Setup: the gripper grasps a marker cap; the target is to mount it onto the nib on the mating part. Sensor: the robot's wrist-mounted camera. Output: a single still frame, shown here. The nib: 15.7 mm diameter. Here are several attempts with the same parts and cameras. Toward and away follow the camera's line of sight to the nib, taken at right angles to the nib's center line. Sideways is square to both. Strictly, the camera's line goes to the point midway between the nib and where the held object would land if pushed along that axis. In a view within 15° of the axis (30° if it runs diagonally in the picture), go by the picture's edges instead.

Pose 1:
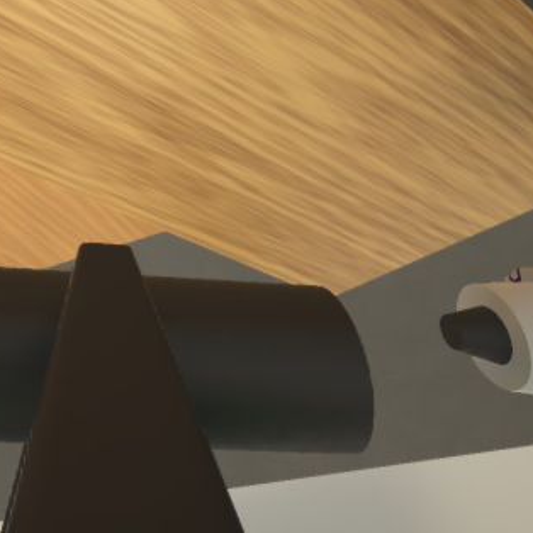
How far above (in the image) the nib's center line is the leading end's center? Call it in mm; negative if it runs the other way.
-5

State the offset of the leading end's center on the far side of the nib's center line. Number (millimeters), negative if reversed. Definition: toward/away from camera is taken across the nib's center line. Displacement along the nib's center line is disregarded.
-2
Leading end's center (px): [333, 363]

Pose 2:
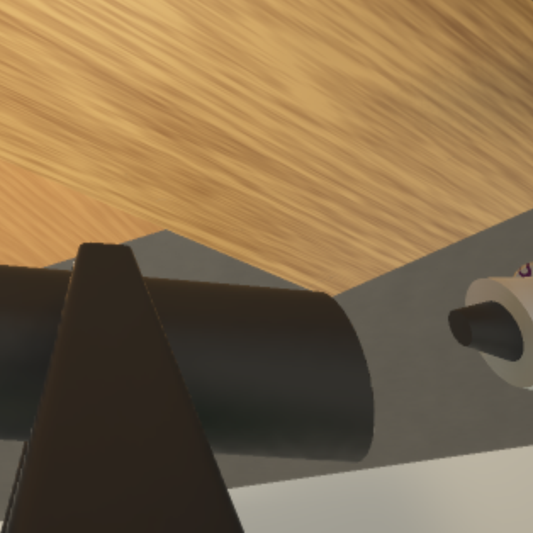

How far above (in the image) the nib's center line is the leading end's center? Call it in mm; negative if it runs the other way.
-6
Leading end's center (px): [334, 370]
